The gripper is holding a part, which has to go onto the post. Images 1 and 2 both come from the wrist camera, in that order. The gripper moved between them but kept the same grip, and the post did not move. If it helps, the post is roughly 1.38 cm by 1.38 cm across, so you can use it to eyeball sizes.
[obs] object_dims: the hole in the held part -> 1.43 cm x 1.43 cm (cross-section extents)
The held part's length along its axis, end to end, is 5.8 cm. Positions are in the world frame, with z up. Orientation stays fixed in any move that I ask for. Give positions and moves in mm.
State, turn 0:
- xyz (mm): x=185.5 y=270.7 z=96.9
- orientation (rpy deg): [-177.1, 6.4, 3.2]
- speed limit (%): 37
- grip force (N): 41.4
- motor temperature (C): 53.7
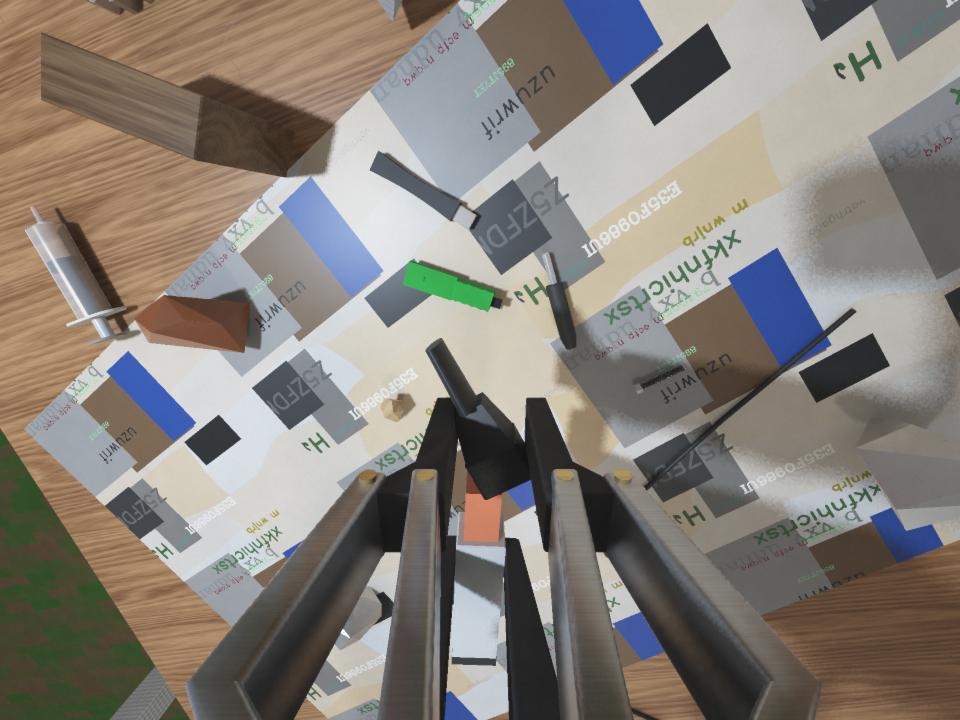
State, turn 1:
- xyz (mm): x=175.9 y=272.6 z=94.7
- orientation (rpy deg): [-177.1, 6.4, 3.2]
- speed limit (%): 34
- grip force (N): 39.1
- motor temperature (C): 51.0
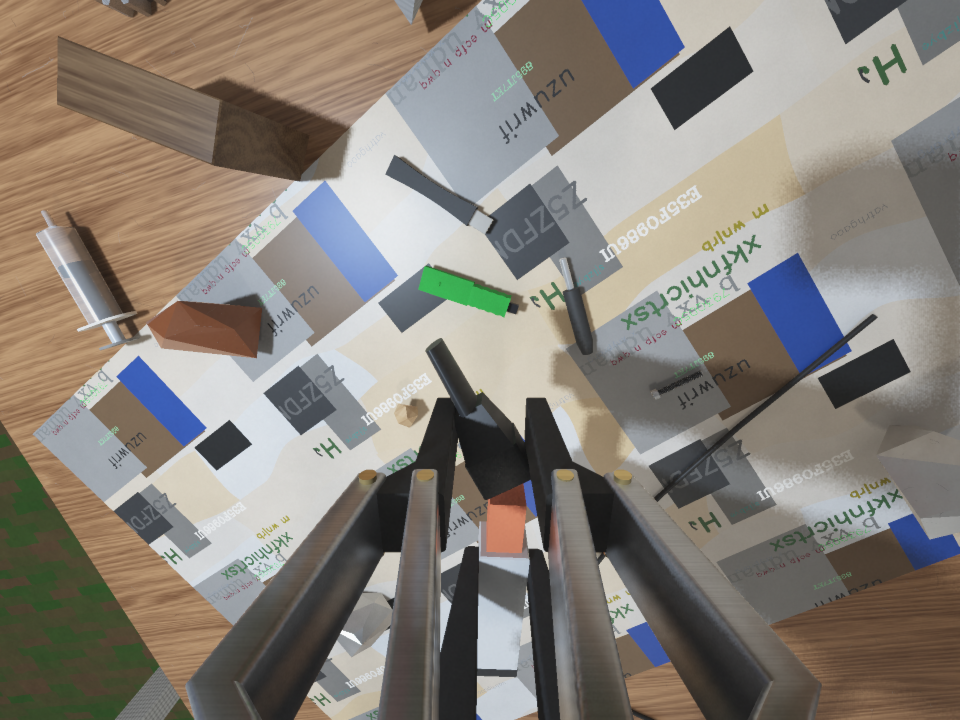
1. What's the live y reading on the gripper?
272.6

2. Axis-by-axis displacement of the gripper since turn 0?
x=-9.6 y=1.9 z=-2.2

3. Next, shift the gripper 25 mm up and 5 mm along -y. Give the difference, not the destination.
x=0.0 y=-5.0 z=25.0
